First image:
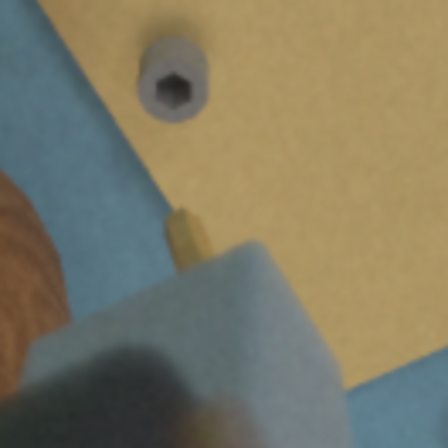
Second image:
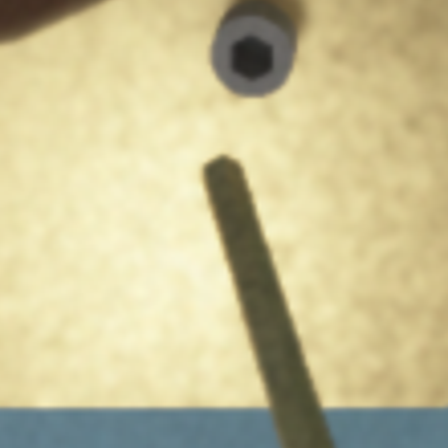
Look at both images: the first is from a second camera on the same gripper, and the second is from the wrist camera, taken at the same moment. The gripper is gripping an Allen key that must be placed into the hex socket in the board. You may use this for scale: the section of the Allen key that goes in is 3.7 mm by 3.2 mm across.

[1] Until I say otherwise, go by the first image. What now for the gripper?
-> Swing the Allen key's tail end 5° left and 20° to the far side, pivoting on its tip. Move the Allen key 1 mm left. Then push it straight in.
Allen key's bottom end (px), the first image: [181, 226]
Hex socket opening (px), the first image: [173, 91]
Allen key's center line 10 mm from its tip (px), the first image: [191, 251]
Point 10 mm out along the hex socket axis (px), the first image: [173, 137]
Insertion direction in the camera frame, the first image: [0.01, -0.43, 0.90]
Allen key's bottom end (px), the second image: [221, 171]
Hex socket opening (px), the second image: [251, 57]
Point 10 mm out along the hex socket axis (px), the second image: [241, 92]
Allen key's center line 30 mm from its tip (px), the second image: [296, 411]
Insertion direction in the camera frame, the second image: [0.00, -0.47, 0.88]
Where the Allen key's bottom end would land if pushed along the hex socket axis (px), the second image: [252, 66]
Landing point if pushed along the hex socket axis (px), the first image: [180, 88]
